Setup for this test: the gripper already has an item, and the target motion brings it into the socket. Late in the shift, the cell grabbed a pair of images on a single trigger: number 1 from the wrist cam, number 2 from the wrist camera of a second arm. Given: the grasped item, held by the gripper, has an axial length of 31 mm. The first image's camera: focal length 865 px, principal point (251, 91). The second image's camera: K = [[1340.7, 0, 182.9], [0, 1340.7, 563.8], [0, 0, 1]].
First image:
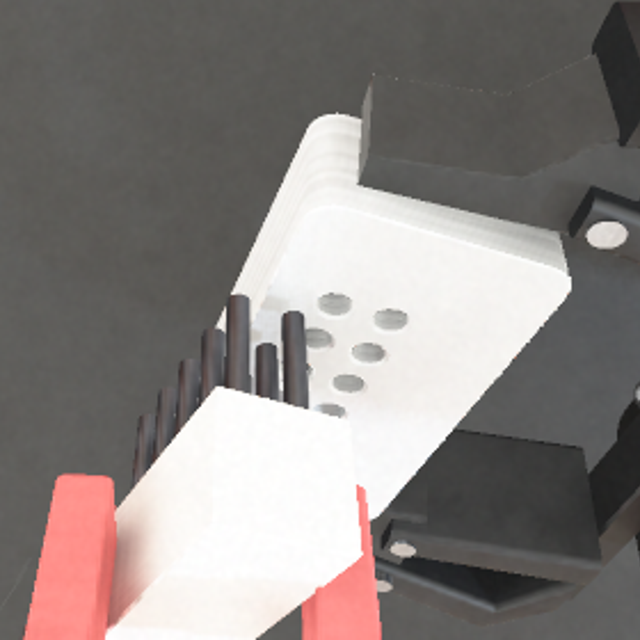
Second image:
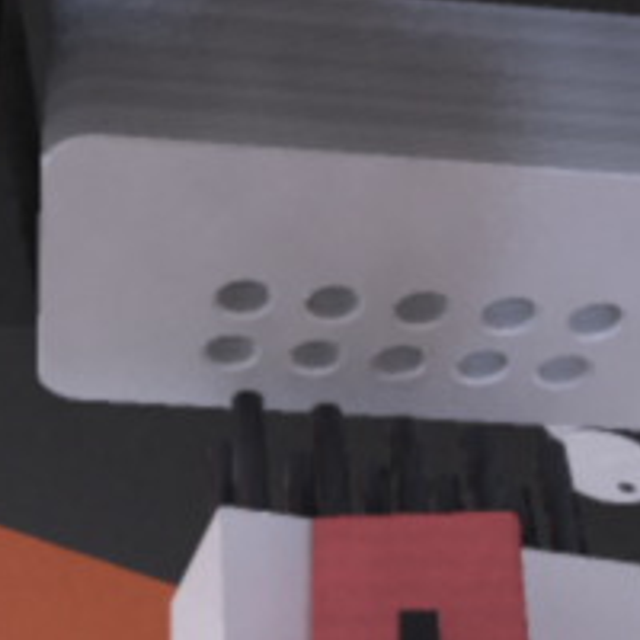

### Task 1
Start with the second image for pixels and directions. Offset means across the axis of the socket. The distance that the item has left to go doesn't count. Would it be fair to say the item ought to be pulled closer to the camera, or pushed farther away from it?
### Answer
pulled
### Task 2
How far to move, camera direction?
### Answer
15.1 mm toward the camera.
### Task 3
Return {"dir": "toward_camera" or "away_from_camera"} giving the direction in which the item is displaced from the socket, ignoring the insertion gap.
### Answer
{"dir": "away_from_camera"}
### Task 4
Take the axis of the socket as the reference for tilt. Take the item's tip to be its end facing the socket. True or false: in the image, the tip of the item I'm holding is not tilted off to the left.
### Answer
False
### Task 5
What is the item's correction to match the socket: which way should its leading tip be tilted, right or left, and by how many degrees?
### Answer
Right, 2 degrees
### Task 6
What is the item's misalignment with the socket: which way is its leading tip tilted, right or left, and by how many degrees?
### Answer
Left, 2 degrees
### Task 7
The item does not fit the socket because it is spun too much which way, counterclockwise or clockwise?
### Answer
clockwise
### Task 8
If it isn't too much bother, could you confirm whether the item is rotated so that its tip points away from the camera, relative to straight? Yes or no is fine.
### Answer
Yes
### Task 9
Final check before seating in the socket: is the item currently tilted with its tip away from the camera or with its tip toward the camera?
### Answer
It is tilted with its tip 5° away from the camera.
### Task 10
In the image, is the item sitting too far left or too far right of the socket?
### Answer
Left
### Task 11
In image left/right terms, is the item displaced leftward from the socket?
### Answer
Yes
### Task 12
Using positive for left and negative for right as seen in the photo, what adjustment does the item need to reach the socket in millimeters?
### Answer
-3.1 mm
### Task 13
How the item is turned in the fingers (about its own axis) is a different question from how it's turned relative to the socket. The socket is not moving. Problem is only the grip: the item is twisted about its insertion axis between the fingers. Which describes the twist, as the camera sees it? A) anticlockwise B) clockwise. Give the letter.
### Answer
B
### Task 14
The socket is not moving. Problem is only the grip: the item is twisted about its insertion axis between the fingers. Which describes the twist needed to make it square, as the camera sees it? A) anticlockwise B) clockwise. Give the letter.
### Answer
A
